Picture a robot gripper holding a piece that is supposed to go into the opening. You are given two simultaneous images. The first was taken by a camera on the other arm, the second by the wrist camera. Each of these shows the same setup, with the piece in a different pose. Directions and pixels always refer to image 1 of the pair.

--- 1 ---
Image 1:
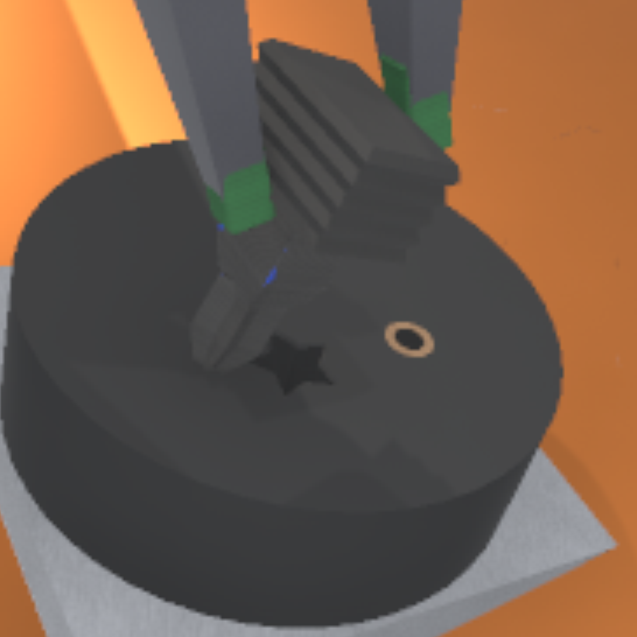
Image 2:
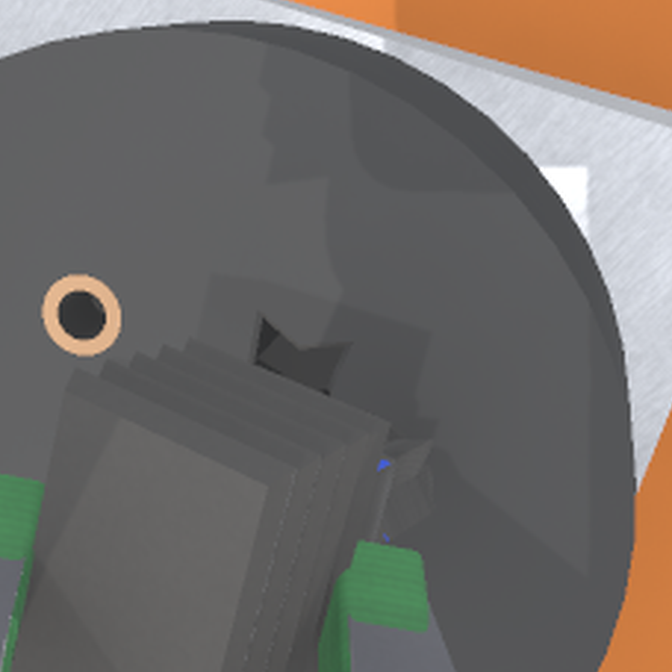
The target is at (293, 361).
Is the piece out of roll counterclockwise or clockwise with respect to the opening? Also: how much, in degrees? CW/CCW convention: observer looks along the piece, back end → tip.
counterclockwise, 3°
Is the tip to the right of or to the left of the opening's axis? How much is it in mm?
left, 14.3 mm
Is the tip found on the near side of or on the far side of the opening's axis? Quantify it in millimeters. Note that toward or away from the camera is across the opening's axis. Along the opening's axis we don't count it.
near side, 7.4 mm
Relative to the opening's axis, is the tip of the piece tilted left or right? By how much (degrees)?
left, 14°
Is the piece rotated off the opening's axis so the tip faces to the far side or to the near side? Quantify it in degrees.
near side, 11°
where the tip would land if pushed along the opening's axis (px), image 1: (207, 367)

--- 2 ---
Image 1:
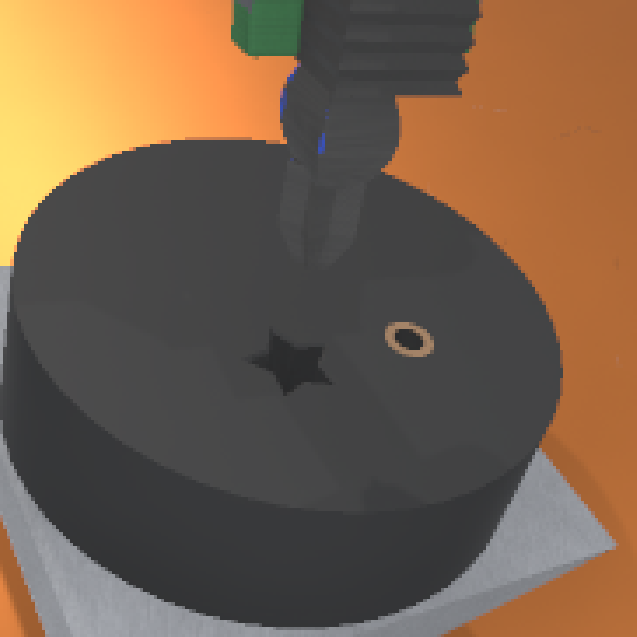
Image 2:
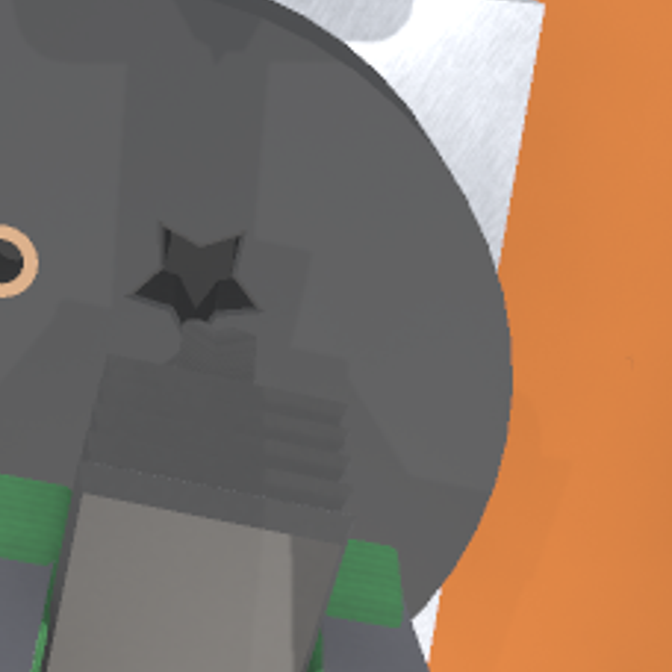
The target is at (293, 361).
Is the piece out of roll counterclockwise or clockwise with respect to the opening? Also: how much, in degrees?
clockwise, 6°
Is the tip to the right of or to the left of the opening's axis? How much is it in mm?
left, 2.0 mm
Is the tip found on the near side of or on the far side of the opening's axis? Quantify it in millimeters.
near side, 2.4 mm
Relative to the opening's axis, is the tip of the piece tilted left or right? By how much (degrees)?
right, 5°
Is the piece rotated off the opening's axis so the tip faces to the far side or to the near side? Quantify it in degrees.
near side, 7°
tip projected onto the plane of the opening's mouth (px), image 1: (280, 366)

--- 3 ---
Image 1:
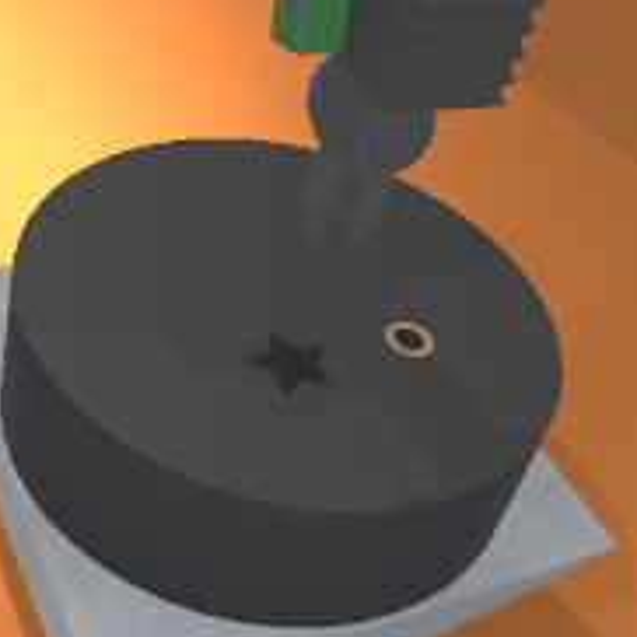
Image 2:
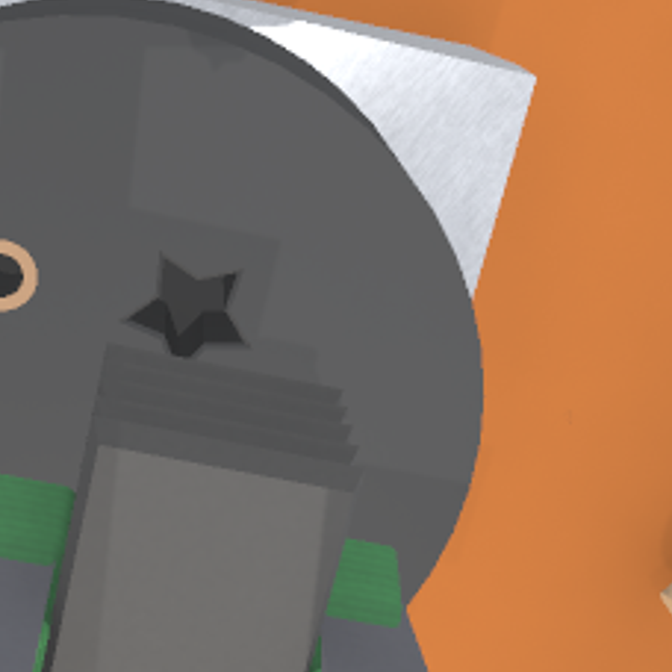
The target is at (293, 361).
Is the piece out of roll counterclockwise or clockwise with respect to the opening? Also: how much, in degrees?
0°
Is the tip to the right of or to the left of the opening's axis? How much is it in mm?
0.0 mm
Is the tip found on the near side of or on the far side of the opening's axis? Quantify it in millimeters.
0.0 mm
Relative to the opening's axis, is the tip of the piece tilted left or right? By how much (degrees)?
0°
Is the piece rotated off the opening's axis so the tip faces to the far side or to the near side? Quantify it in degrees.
0°
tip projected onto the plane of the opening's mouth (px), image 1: (293, 361)

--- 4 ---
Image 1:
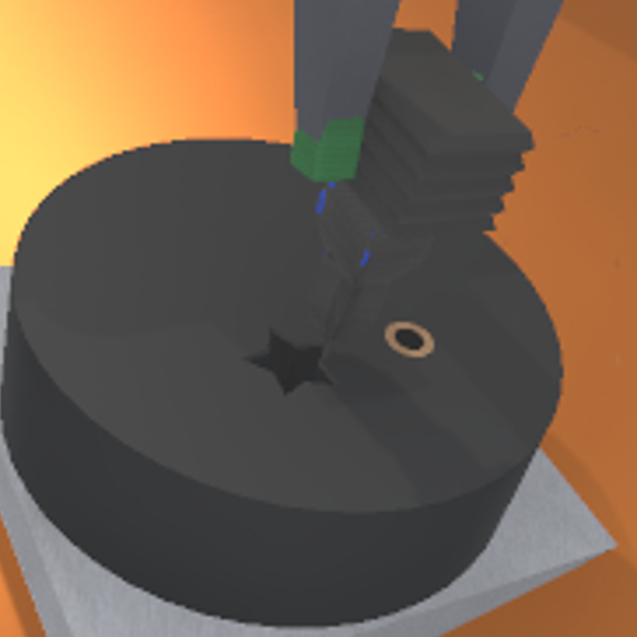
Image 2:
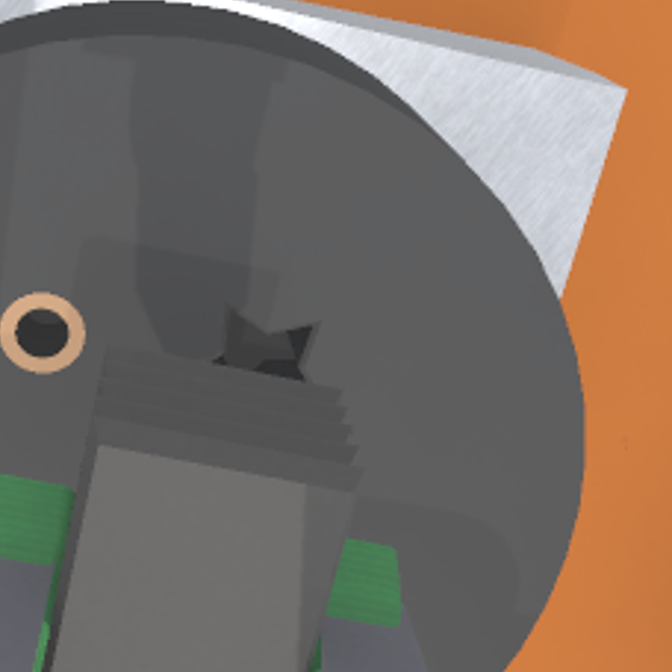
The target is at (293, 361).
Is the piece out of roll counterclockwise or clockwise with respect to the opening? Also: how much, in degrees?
0°
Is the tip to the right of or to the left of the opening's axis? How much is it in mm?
right, 4.7 mm
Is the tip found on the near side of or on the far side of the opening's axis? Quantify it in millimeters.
far side, 6.8 mm
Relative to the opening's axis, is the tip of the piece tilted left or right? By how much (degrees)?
left, 3°
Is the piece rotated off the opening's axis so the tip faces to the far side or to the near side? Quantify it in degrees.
near side, 1°
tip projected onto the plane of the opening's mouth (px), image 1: (326, 346)
